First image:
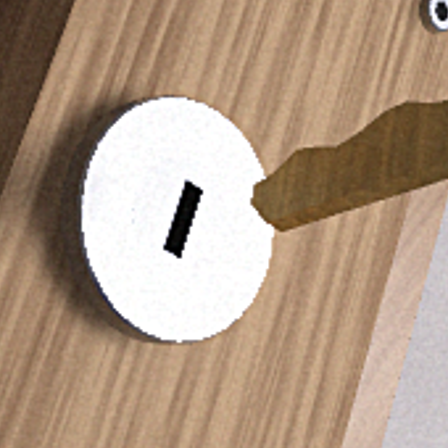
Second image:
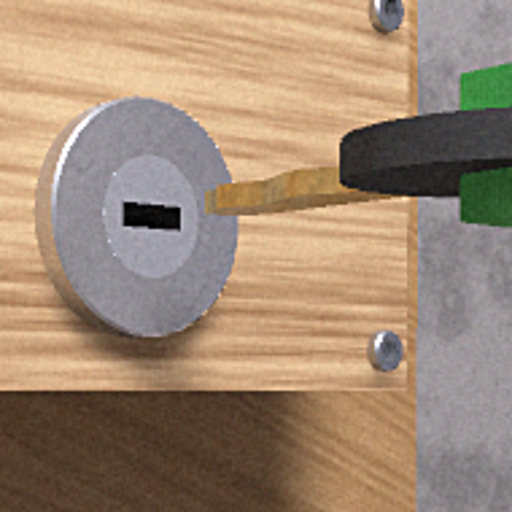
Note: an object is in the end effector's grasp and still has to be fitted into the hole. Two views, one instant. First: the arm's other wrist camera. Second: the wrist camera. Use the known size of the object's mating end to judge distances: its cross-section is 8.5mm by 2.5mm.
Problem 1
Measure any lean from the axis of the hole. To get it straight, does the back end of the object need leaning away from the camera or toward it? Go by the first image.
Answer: Toward the camera
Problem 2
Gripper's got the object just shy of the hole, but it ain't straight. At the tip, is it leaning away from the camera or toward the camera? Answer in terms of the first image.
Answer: Toward
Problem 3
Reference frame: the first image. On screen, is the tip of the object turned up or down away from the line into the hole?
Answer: down
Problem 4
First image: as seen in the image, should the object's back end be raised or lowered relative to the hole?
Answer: it should be lowered.
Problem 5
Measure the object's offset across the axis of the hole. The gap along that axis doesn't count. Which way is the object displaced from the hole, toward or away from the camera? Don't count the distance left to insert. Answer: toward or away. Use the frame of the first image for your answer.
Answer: away
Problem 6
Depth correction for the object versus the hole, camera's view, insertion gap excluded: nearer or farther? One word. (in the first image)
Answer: nearer
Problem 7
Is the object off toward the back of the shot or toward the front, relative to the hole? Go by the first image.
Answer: Toward the back
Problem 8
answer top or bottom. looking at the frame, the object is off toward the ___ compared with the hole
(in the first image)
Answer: top
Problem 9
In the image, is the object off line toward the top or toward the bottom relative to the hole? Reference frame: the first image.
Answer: Toward the top
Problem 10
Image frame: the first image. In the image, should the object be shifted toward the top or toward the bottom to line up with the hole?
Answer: Toward the bottom
